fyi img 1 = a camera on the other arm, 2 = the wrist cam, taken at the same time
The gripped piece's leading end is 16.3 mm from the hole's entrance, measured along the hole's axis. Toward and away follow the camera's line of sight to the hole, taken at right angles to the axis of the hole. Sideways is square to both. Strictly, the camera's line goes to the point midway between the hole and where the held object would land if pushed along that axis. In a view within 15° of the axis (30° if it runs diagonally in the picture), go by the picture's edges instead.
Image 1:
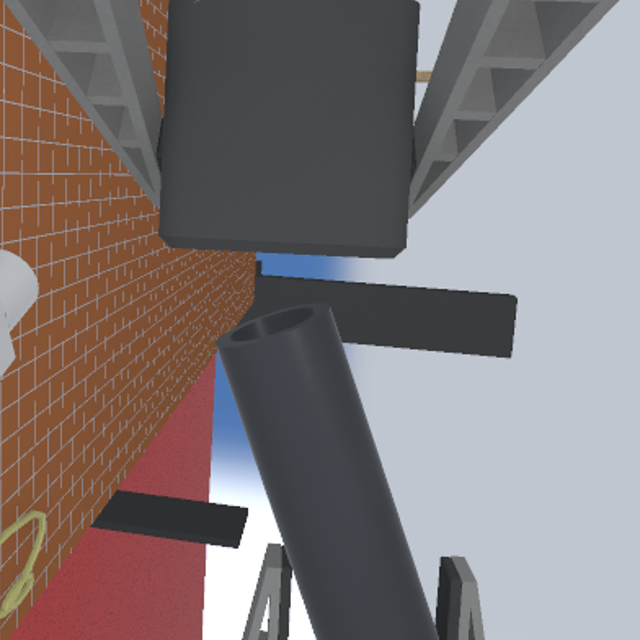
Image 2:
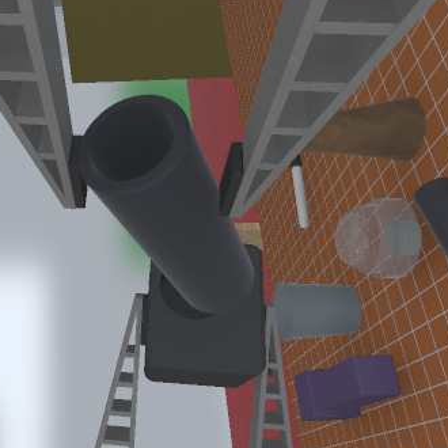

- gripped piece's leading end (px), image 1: [272, 323]
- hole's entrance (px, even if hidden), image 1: [301, 247]
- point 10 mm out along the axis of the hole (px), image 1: [299, 294]
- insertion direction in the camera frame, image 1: [0.05, -1.00, -0.03]
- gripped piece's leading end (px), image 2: [215, 277]
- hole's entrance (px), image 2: [194, 285]
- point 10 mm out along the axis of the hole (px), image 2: [197, 277]
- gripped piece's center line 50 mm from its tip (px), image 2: [172, 208]
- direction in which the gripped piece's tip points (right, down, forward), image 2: [0.40, 0.42, 0.82]
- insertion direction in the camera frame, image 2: [0.05, 0.39, 0.92]
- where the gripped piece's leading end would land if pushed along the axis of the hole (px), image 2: [209, 291]
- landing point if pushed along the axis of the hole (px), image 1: [276, 246]
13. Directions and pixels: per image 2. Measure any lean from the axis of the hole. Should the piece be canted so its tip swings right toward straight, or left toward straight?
Left
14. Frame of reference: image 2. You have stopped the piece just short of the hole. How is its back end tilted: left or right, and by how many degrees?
Left, 21°
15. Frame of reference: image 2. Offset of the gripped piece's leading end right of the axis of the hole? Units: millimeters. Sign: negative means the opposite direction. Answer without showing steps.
+5.7
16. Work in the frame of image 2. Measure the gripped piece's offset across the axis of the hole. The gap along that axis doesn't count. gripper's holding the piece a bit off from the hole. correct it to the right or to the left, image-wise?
to the left
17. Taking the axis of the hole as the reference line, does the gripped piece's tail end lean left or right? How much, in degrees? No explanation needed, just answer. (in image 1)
right, 21 deg
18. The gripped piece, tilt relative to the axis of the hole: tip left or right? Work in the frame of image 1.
left
